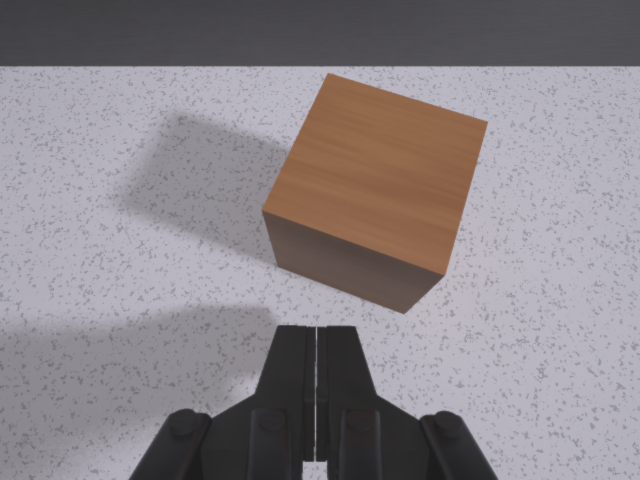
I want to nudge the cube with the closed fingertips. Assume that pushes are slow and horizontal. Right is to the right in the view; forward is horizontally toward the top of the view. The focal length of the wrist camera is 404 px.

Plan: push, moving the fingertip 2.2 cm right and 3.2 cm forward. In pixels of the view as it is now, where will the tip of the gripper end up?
(390, 239)

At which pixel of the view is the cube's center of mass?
(369, 203)

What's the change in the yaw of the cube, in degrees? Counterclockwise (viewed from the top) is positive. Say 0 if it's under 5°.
25

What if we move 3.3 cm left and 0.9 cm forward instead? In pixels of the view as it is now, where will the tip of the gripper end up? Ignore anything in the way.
(193, 318)
